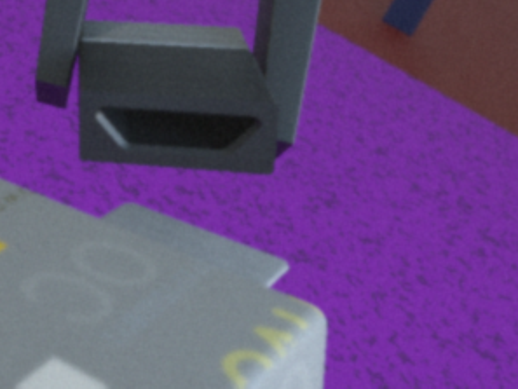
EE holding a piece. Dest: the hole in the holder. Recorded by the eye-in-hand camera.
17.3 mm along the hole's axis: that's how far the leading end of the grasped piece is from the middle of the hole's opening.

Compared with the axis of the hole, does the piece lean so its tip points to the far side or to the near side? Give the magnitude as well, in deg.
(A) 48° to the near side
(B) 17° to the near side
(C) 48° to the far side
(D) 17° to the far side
D

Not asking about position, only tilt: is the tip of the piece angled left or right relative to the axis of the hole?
right

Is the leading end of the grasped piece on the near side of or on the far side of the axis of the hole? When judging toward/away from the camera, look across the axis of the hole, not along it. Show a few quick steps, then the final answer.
Tip at [203, 248], hole at [176, 132]
Gap along the axis ≈ 17.3 mm
Pushed straight in, it lands at [182, 163]
Its miss has a component of 31.7 px to the far side
Scale that way ≈ 7.55 px/mm
Offset = 31.7 / 7.55 = 4.2 mm
Final answer: far side
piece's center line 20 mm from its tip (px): [100, 327]
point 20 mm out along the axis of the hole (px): [199, 227]
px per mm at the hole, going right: 8.3
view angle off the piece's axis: 35°
